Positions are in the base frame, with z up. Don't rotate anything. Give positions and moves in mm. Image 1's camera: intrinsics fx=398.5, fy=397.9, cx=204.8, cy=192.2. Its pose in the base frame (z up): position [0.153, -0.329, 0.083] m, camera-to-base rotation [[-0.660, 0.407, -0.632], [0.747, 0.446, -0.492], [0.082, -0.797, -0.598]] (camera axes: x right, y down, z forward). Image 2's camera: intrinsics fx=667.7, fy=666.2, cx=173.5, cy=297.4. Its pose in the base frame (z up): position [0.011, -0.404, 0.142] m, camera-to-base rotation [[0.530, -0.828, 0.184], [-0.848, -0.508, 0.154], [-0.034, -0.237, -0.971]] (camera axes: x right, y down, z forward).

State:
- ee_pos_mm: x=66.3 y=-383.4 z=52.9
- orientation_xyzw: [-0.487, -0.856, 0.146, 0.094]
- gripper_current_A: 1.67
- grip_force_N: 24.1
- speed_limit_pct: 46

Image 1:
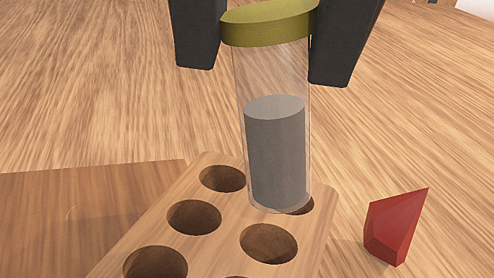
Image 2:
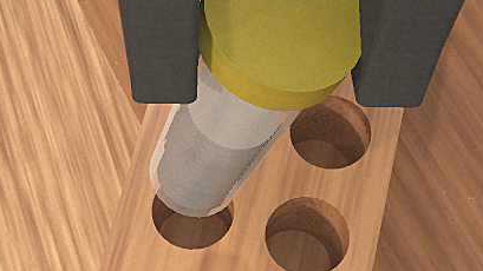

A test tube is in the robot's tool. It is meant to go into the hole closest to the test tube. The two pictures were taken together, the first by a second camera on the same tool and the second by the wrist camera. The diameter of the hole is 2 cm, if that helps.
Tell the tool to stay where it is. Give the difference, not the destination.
x=0.0 y=0.0 z=0.0
